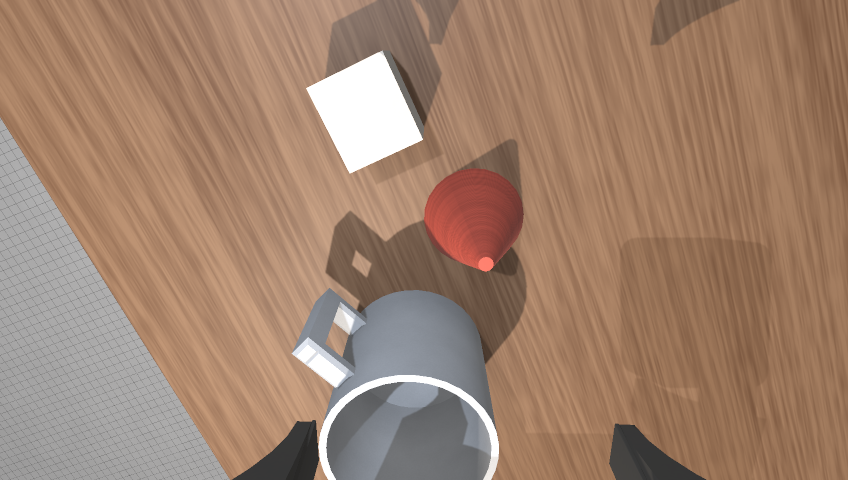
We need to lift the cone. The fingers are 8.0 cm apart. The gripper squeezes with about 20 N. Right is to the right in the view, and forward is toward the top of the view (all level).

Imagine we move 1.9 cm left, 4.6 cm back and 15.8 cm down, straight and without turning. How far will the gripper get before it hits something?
About 10.0 cm
